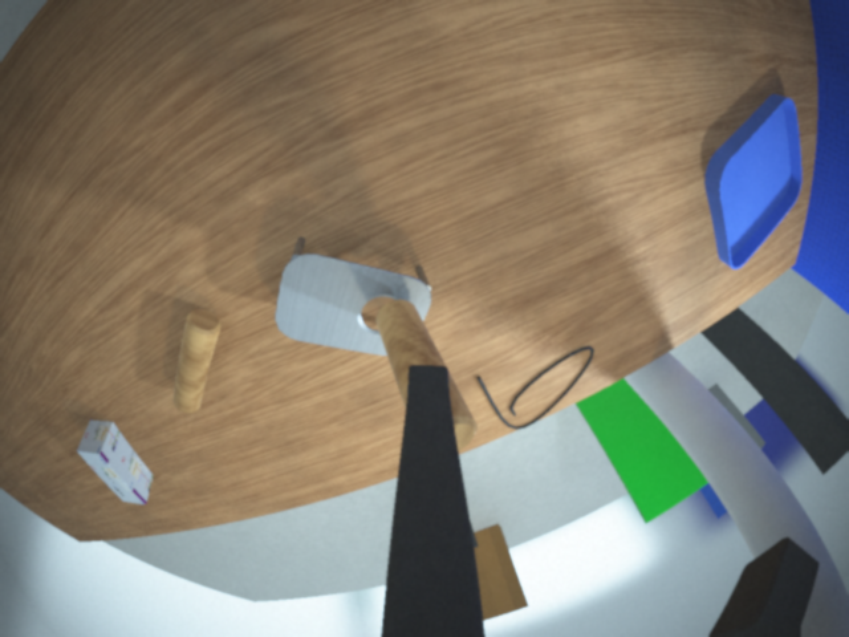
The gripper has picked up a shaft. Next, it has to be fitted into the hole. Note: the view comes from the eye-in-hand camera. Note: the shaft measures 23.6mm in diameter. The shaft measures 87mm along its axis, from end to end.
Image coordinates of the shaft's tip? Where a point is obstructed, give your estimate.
[396, 316]

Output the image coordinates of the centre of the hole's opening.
[382, 315]

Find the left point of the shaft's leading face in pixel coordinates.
[379, 320]

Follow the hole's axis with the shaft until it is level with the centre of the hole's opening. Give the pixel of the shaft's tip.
[394, 309]

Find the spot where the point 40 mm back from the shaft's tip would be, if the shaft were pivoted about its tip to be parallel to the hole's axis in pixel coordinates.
[407, 364]

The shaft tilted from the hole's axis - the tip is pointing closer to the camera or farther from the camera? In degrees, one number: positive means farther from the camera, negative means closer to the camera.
+1

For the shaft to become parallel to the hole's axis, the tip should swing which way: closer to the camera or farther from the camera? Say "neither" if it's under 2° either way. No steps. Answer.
neither

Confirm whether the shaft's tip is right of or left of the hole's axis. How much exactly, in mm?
Right, 7.8 mm

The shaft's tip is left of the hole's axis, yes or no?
No

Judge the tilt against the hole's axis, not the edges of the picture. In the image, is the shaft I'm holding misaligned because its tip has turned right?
No

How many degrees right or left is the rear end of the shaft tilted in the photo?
6° right.

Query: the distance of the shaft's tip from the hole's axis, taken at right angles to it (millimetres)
8.2 mm

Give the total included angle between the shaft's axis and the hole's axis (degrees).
6°
